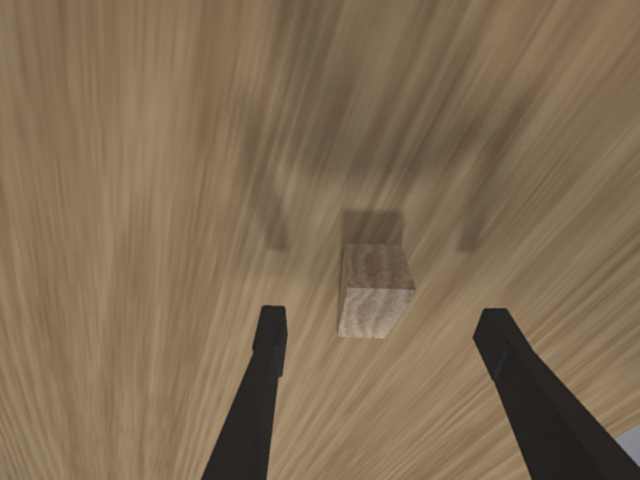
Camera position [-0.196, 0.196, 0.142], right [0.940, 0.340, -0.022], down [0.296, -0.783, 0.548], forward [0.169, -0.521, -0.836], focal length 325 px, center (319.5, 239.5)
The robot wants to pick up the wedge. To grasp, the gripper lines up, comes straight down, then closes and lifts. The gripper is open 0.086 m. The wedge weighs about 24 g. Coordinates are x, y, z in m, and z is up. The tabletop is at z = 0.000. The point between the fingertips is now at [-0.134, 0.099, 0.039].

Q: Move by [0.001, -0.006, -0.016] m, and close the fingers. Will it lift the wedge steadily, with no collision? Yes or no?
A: Yes

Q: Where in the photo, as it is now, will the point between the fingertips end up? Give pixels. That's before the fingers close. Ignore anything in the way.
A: [373, 307]
